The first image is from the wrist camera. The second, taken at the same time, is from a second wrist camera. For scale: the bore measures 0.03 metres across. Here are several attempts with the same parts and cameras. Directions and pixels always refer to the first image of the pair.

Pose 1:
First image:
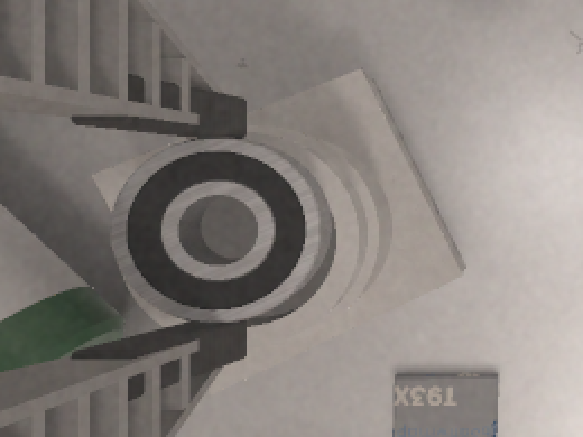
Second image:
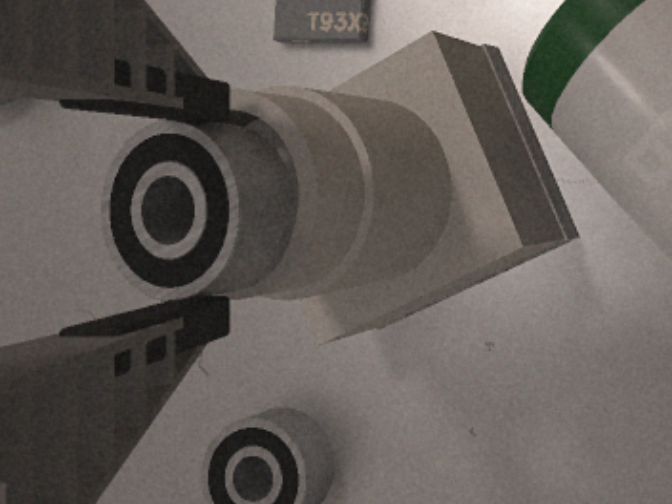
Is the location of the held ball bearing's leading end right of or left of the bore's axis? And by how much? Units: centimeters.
0.0 cm

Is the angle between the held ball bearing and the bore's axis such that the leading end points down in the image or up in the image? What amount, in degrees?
up, 1°

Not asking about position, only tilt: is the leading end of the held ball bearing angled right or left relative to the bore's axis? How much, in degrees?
left, 1°
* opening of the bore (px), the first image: (242, 240)

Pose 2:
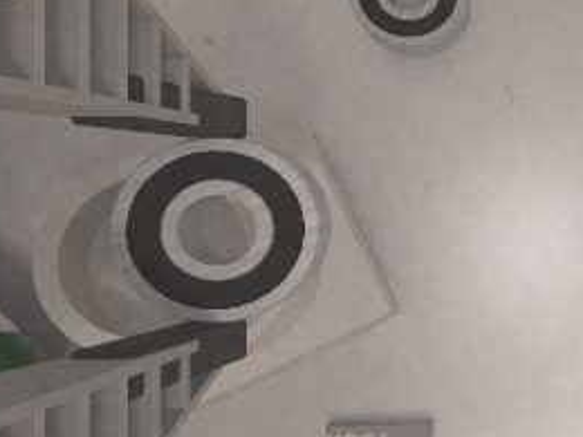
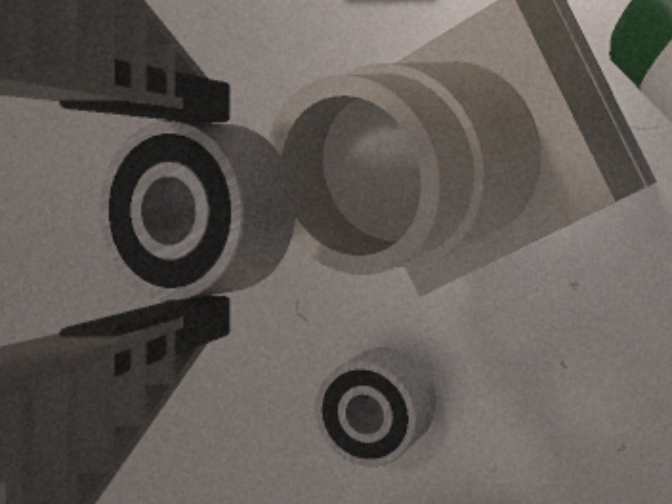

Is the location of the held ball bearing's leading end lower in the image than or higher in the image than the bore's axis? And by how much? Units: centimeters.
higher, 0.8 cm

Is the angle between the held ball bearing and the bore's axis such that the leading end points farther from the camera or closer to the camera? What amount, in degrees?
farther, 3°

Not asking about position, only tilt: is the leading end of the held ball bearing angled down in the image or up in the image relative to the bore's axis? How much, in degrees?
up, 8°
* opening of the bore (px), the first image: (155, 255)

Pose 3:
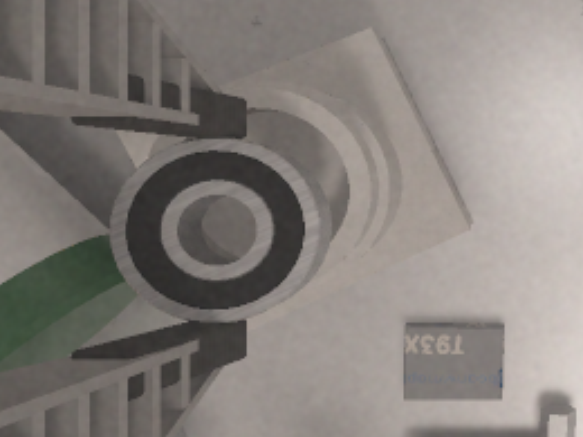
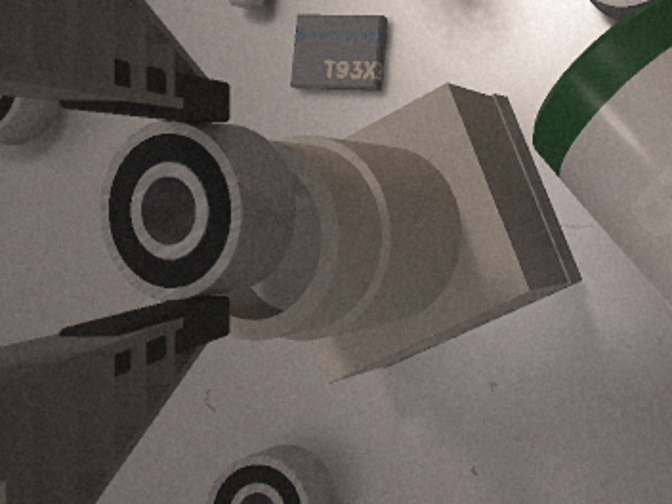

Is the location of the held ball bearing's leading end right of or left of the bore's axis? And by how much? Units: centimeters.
left, 0.2 cm

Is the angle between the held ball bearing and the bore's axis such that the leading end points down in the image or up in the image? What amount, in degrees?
down, 3°

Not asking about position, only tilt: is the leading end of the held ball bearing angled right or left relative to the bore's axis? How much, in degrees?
0°
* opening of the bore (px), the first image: (260, 191)

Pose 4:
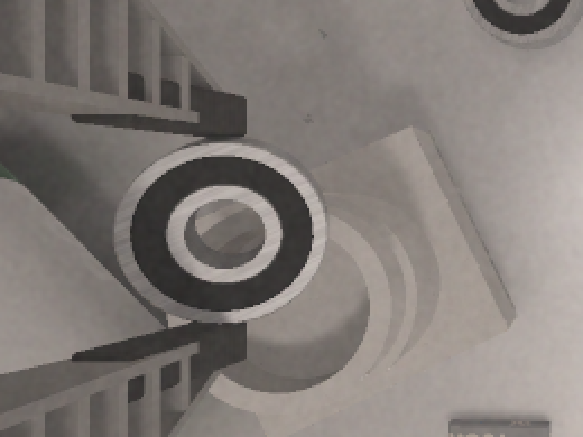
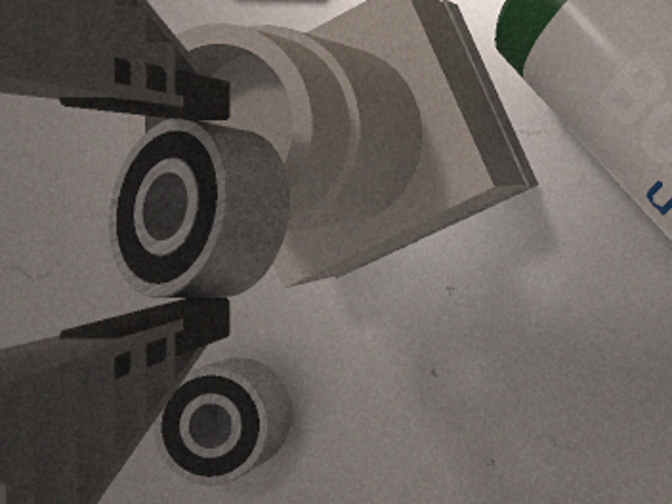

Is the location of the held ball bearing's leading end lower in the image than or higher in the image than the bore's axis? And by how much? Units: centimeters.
higher, 1.7 cm

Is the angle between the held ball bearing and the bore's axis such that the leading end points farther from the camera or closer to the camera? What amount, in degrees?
farther, 14°

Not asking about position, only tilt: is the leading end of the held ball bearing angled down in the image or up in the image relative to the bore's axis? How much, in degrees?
up, 11°
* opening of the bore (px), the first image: (281, 309)
